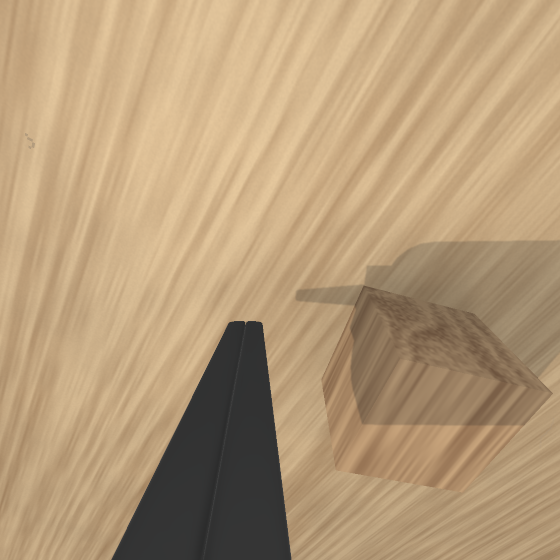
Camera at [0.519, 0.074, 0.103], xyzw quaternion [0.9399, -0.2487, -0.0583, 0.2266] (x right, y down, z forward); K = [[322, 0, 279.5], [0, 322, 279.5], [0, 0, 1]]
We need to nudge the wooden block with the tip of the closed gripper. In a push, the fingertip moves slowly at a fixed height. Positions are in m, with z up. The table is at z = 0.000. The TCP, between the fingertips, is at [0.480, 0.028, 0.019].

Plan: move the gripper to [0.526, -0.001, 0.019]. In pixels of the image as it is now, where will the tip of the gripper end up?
[415, 332]

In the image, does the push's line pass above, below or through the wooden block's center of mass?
Above it

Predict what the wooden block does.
It slides, and turns clockwise by about 30° (seen from above).
